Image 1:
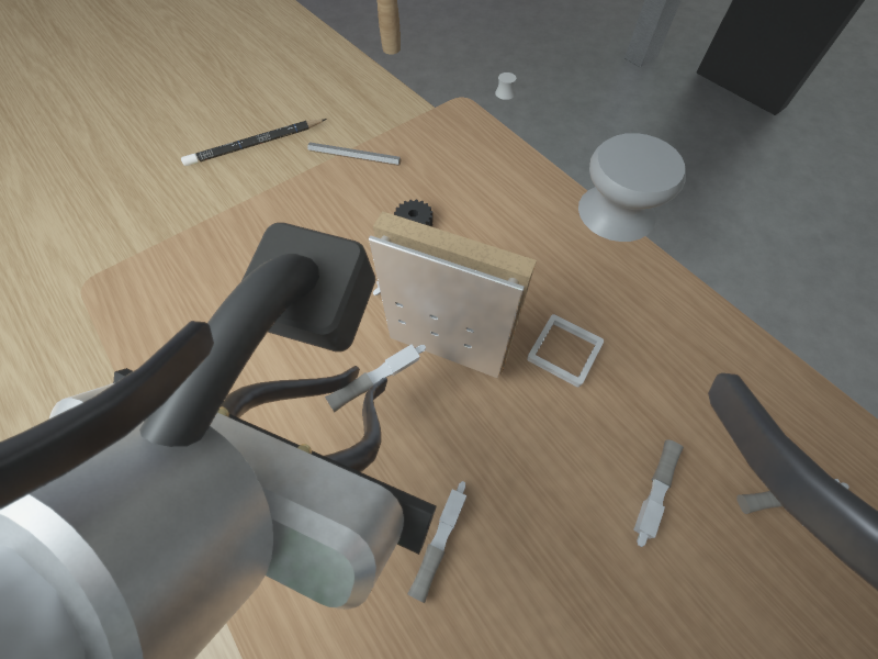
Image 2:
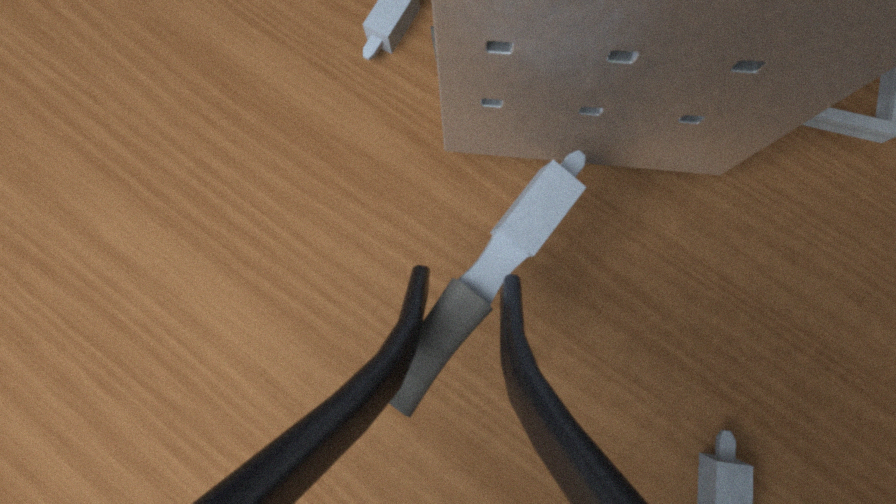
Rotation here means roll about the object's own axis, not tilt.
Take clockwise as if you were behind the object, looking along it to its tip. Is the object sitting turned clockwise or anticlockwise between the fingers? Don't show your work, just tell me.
Clockwise
